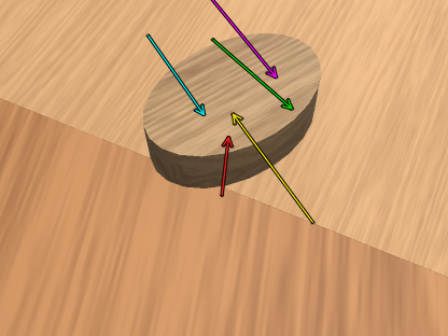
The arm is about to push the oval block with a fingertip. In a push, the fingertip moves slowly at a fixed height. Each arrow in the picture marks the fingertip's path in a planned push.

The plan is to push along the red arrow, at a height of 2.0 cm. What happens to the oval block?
It slides along with almost no turn.
